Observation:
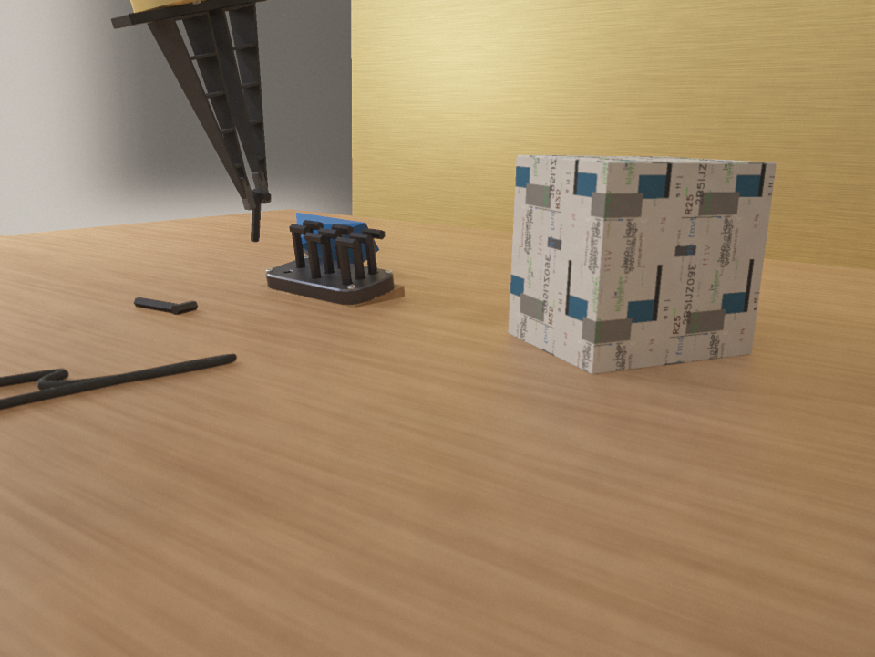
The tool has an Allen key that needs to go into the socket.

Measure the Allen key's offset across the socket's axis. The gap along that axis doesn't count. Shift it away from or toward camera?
Toward
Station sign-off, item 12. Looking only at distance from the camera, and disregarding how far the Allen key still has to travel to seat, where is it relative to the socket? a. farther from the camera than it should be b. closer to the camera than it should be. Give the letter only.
a
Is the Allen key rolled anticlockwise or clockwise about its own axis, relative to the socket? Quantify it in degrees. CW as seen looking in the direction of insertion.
Can't tell exactly from this view: somewhere between 35.0 degrees clockwise and 18.0 degrees anticlockwise. A closer look or another angle would help.
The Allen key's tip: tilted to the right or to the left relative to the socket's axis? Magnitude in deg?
left, 11.8 degrees
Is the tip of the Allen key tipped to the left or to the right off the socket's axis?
left
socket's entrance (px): [287, 271]
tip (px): [254, 241]
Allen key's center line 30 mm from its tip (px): [257, 198]
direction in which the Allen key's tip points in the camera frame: [-0.13, 0.94, 0.33]
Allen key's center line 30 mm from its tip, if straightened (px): [247, 198]
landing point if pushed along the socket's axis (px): [258, 260]
